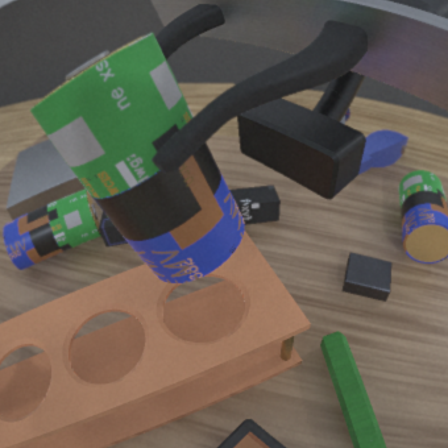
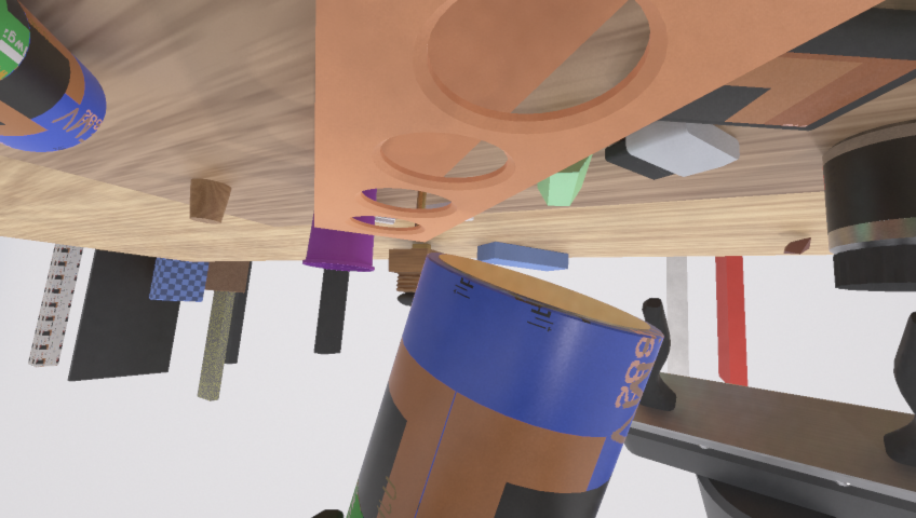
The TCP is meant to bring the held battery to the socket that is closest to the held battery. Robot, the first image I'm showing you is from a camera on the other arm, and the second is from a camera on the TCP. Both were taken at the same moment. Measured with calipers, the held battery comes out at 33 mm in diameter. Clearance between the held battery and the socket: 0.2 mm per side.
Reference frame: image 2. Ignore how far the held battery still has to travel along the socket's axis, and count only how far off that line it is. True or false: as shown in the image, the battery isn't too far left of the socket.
True

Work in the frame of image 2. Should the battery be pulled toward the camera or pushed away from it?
pushed

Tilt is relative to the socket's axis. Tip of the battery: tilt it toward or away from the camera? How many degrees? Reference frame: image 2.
Away, 11°

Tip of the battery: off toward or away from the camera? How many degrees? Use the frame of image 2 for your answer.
Toward, 11°

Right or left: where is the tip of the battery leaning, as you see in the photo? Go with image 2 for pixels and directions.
right

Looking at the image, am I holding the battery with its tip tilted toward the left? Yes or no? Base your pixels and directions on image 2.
No

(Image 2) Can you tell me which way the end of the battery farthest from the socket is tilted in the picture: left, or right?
Left
